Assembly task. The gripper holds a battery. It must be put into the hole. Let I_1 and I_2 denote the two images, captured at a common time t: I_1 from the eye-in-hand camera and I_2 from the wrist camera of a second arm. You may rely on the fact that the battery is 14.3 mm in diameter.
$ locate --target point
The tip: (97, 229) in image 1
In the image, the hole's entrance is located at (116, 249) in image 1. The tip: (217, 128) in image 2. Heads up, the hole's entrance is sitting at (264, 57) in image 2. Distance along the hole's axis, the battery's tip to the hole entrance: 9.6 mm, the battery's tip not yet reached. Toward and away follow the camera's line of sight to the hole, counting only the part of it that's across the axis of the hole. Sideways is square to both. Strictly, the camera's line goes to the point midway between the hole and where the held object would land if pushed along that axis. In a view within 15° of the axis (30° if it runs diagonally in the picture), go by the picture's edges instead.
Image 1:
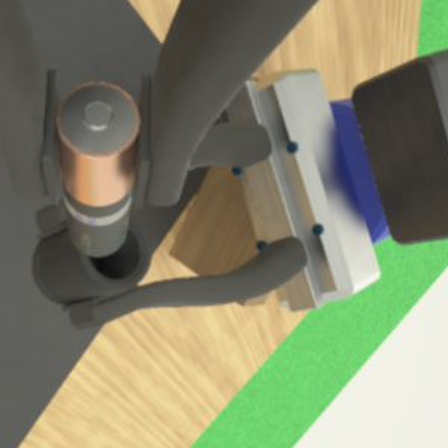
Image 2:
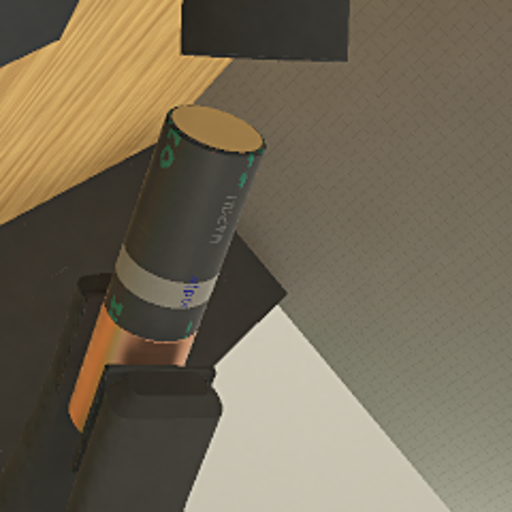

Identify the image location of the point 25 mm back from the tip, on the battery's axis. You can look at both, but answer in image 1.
(97, 184)
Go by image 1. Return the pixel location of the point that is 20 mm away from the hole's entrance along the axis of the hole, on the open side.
(154, 236)
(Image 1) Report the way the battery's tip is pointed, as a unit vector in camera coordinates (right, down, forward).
[-0.05, 0.25, 0.97]
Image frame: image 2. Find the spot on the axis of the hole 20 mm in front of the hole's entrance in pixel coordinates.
(257, 215)
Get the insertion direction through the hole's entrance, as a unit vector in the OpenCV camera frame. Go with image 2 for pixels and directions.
[0.04, -1.00, 0.02]
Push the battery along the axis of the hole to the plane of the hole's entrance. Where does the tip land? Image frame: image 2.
(220, 57)
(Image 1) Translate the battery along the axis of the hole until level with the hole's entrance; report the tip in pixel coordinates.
(82, 236)
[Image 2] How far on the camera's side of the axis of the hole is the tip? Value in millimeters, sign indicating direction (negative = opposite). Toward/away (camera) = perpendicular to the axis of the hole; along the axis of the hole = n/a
-8.5
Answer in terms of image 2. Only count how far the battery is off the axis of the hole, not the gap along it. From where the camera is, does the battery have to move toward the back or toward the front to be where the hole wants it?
front
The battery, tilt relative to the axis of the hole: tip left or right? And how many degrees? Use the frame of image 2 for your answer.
16 degrees right
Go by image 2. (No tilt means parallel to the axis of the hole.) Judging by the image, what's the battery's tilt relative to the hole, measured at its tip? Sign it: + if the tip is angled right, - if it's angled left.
16°
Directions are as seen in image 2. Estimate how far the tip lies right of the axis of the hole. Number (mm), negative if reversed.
-5.7
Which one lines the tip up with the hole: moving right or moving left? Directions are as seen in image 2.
right
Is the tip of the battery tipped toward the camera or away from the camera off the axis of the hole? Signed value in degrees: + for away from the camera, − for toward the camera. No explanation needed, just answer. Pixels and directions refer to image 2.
-20
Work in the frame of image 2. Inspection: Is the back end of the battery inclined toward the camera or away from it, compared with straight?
The back end is inclined 20° away from the camera.
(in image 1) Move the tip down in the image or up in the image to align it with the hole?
down
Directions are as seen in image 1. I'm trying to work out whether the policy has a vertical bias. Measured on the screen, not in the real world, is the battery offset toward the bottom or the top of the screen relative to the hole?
Top
